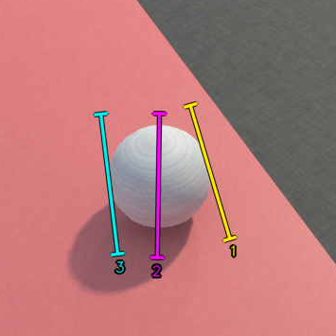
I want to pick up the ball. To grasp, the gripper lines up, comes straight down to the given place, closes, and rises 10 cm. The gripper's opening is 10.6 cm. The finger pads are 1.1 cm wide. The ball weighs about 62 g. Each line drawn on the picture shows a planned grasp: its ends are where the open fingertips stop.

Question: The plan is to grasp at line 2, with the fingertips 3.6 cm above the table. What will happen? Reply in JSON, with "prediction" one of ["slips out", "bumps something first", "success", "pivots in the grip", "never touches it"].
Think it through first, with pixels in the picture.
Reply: Open fingertips: [159, 113] and [157, 257]
Way in: clear.
The fingers overlap it by 2.2 cm from their tips.
Width at the pads: 5.5 cm
Once gripped, the pads press on it about 10° from head-on.
Weight: about 62 g
Center of mass: [160, 176], 0.1 cm horizontally from the middle of where it's gripped
The pads can hold that.
Answer: {"prediction": "success"}
